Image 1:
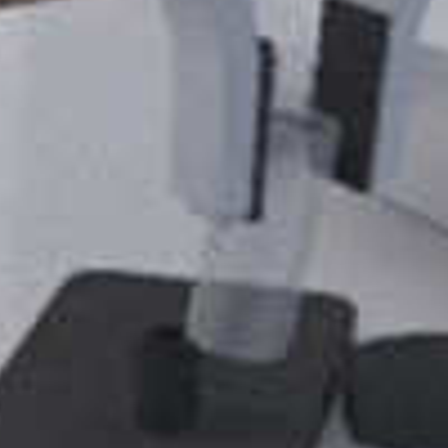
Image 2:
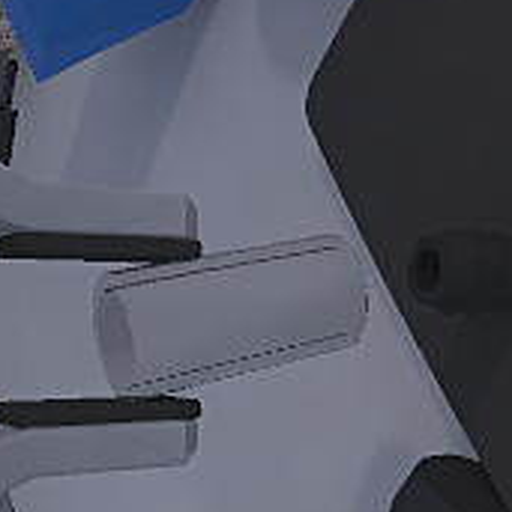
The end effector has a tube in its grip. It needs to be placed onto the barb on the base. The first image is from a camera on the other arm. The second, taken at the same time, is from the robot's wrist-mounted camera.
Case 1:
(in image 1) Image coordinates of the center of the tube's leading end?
(236, 342)
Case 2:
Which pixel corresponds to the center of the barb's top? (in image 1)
(168, 334)
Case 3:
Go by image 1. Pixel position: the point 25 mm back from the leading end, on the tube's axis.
(282, 134)
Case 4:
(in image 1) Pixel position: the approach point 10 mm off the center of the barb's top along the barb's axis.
(171, 261)
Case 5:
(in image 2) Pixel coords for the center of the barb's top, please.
(427, 269)
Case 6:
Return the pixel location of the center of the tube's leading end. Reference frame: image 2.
(337, 290)
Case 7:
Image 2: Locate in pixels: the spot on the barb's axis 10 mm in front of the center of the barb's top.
(346, 266)
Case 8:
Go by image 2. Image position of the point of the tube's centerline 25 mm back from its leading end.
(131, 335)
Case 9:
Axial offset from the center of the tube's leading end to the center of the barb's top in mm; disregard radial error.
4 mm
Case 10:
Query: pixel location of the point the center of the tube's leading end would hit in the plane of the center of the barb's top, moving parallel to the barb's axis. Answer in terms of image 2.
(364, 291)
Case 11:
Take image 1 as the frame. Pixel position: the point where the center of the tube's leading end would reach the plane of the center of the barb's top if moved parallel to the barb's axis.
(234, 368)
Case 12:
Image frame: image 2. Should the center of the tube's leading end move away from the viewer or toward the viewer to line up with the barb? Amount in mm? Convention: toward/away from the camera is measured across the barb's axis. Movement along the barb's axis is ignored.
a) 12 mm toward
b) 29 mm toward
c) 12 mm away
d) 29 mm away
a
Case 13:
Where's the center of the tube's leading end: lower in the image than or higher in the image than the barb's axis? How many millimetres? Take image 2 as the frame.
Lower, 3 mm
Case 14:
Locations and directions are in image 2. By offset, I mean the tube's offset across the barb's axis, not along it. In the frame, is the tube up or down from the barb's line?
It's down from the line in the frame.
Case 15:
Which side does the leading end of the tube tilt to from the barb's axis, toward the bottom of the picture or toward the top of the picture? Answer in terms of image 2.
Up
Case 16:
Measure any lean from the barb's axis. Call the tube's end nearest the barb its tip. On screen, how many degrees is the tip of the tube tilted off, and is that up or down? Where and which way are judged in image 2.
11°, up
